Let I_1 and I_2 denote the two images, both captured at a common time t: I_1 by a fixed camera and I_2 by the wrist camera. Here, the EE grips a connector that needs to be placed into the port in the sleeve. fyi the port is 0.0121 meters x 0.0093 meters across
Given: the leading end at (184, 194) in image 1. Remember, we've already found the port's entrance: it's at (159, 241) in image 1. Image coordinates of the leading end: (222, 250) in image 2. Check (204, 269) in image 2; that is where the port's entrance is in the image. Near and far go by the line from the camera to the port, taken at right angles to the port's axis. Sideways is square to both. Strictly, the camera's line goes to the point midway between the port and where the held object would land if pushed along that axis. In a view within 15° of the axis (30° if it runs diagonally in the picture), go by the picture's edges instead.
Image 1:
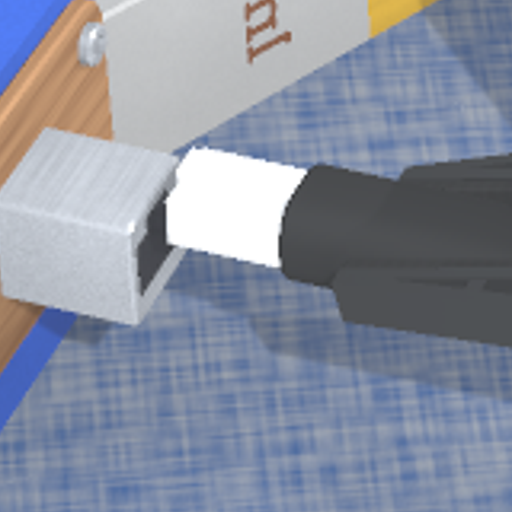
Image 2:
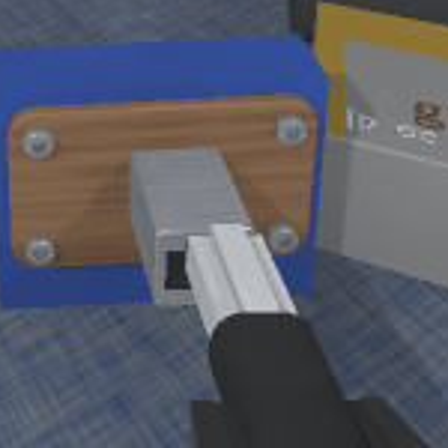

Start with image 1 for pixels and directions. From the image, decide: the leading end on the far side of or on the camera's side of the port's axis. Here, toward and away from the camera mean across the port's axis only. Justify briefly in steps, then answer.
Image 1: leading end at (184, 194), port at (159, 241)
Image 2: leading end at (222, 250), port at (204, 269)
Let g be the gap along the axis, d the offset away from image 1's camera, and s the offset downward in image 1
s ≈ -6.3 mm
In image 1 it looks 1.7 mm out along the axis: 0.94 g + 0.33 d = 1.7
In image 2 it looks 3.7 mm across the axis (right is positive): 0.5 d - 0.86 s = 3.7
Solving: g = 3.0 mm, d = -3.4 mm
=> Camera's side

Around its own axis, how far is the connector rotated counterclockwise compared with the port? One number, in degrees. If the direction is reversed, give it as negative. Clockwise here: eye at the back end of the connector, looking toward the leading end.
-3

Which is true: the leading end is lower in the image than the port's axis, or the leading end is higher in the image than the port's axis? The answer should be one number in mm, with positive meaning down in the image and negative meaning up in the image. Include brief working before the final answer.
Leading end at (184, 194), port at (159, 241)
Gap along the axis ≈ 3.0 mm
Pushed straight in, it lands at (161, 189)
Its miss has a component of 51.0 px up in the image
Scale that way ≈ 8.07 px/mm
Offset = 51.0 / 8.07 = 6.3 mm
=> -6.3
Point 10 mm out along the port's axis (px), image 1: (235, 258)
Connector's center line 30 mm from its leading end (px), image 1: (416, 246)
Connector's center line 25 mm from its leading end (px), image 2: (288, 417)
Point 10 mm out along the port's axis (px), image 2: (225, 326)
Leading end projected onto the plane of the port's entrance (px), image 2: (216, 234)
